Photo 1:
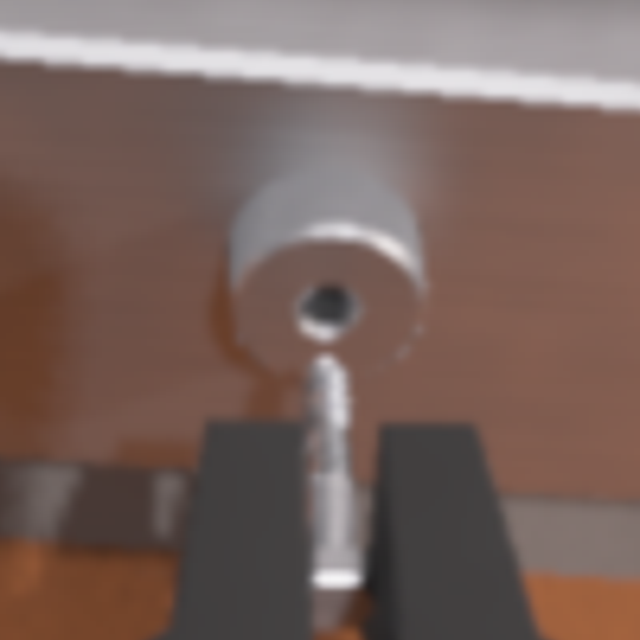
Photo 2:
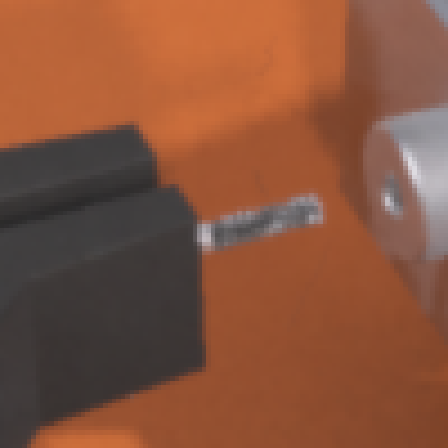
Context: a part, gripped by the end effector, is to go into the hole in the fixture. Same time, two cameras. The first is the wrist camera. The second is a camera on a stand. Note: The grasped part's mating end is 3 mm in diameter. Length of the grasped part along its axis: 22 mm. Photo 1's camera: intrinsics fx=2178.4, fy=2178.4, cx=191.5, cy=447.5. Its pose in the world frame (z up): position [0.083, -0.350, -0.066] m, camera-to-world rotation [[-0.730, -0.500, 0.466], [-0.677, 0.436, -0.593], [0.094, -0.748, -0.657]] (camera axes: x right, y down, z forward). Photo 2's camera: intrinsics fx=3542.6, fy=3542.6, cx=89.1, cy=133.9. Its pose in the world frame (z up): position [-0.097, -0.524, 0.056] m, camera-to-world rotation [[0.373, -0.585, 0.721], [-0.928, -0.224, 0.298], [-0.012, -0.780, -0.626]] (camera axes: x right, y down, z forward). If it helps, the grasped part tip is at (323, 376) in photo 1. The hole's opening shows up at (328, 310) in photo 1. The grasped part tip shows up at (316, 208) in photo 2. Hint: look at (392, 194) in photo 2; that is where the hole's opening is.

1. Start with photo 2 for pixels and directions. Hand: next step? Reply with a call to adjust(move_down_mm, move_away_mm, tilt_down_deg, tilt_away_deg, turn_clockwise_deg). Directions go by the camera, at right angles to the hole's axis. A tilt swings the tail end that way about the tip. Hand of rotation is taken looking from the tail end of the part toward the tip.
adjust(0.5, -0.5, 0, -1, 0)
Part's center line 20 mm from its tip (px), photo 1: (335, 587)
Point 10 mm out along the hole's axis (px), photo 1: (335, 401)
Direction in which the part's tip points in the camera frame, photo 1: [0.01, -0.67, 0.74]
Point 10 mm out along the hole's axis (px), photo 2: (295, 219)
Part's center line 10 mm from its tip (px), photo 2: (218, 234)
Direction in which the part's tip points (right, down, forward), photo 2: [0.94, -0.24, 0.26]
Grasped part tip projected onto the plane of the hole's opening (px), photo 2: (389, 189)
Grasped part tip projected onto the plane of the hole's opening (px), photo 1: (318, 309)
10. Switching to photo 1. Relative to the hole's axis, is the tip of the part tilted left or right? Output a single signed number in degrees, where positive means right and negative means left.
1
